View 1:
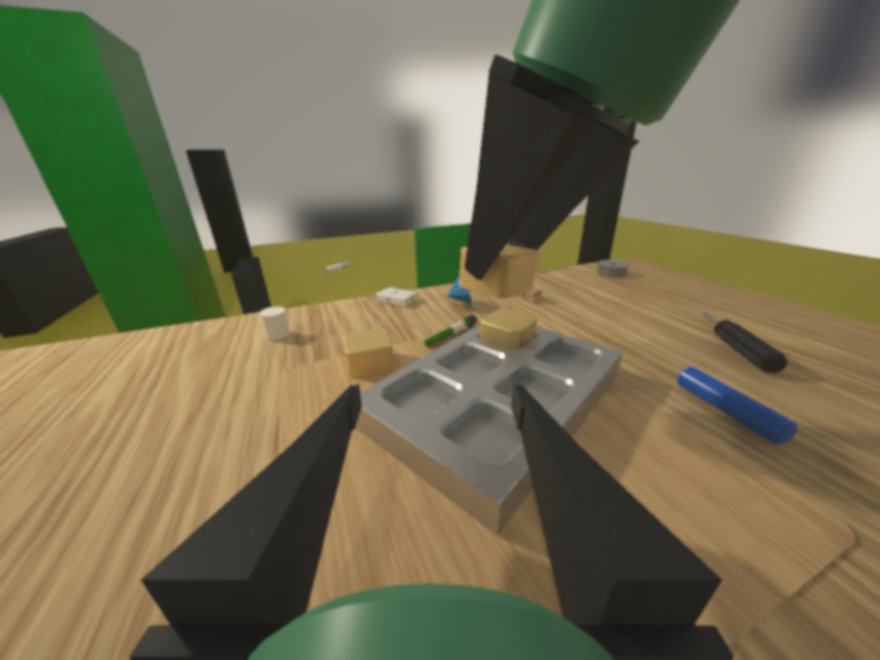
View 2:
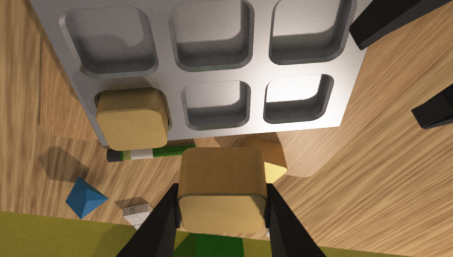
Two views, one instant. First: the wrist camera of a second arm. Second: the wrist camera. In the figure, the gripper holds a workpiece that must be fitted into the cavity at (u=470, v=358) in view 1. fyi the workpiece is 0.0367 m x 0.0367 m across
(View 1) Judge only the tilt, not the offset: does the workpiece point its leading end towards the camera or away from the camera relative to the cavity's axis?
towards

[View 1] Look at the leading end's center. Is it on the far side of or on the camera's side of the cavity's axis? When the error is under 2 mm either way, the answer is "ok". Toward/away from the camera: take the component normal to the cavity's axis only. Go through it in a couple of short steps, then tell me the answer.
View 1: leading end at (496, 287), cavity at (470, 358)
View 2: leading end at (222, 169), cavity at (216, 107)
Let g be the gap along the axis, d the offset away from view 1's camera, and s the offset to the right in view 1
s ≈ 15.6 mm
In view 1 it looks 44.8 mm out along the axis: 0.86 g + 0.52 d - 0.02 s = 44.8
In view 2 it looks -0.1 mm across the axis (right is positive): -0.84 d - 0.55 s = -0.1
Solving: g = 58.6 mm, d = -10.1 mm
=> camera's side
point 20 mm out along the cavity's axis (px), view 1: (470, 334)
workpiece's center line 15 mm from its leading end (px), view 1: (498, 264)
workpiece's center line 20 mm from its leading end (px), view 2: (222, 208)
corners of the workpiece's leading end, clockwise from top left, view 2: (182, 147), (262, 147), (257, 188), (189, 188)
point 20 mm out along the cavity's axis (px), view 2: (219, 131)
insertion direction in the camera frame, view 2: [-0.09, -0.76, 0.64]
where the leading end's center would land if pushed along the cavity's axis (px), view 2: (214, 85)
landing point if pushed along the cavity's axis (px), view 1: (492, 367)

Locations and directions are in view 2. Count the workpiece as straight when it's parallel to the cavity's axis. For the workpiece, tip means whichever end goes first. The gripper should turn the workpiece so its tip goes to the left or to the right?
So the tip goes to the left.
